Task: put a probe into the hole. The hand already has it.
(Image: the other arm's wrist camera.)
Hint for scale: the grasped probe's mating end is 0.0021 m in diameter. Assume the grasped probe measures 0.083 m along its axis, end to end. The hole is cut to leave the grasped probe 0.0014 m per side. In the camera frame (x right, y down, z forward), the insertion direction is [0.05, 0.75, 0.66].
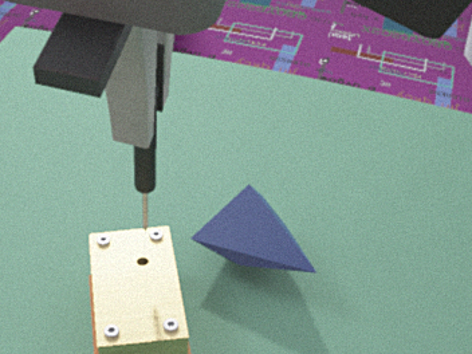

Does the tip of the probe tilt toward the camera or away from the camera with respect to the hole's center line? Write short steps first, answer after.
Tip at [145, 231]
30 mm back along its center line: [145, 186]
If it were straight, that would be at [141, 167]
The difference has a component of 15.9 px toward the camera
At about 1.77 px/mm, that's 15.9 / 1.77 = 9.0 mm
Its tail end leans asin(9.0 / 30) = 17° that way, so its tip points away from the camera
=> Away
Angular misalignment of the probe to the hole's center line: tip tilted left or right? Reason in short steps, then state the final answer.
Tip at [145, 231]
30 mm back along its center line: [145, 186]
If it were straight, that would be at [141, 167]
The difference has a component of 2.3 px right
At about 2.91 px/mm, that's 2.3 / 2.91 = 0.8 mm
Its tail end leans asin(0.8 / 30) = 2° that way, so its tip points left
=> Left
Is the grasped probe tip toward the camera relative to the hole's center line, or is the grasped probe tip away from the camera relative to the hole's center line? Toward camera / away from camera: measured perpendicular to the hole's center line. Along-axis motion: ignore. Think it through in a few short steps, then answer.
Tip at [145, 231], hole at [142, 261]
Gap along the axis ≈ 16.6 mm
Pushed straight in, it lands at [147, 263]
Its miss has a component of 2.5 px toward the camera
Scale that way ≈ 1.78 px/mm
Offset = 2.5 / 1.78 = 1.4 mm
=> Toward
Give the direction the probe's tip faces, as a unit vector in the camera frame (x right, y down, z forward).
[0.00, 0.52, 0.85]
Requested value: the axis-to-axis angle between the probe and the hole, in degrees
18 degrees
